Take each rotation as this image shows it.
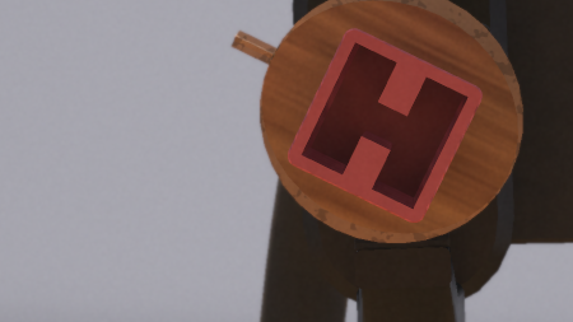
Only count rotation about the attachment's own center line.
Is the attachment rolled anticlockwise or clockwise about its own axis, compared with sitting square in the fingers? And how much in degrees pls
28.5 degrees clockwise
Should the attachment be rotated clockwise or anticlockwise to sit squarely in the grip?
anticlockwise
